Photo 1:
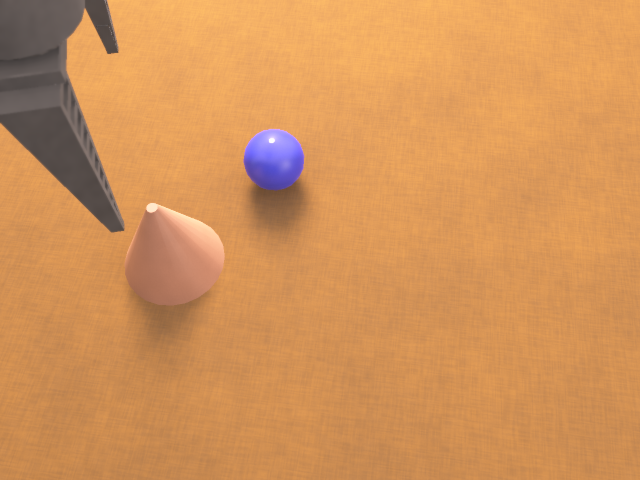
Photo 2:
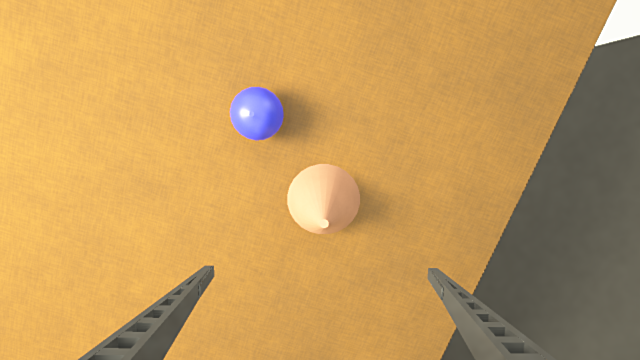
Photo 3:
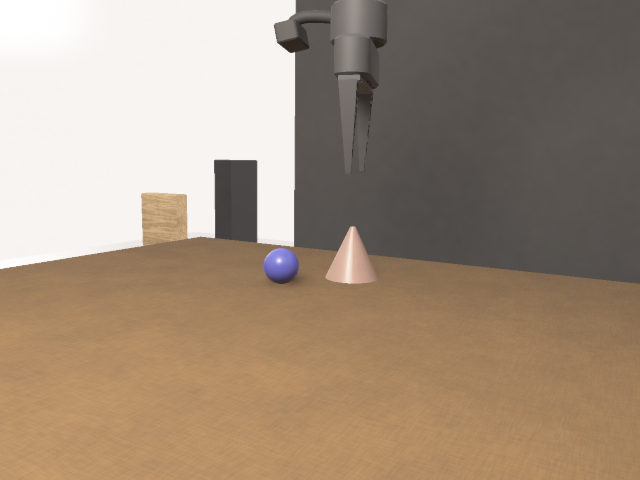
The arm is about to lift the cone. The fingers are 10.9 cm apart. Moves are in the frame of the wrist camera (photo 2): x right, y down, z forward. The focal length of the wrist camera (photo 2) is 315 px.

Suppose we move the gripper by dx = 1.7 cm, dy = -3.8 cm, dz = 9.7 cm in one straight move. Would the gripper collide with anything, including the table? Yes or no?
No
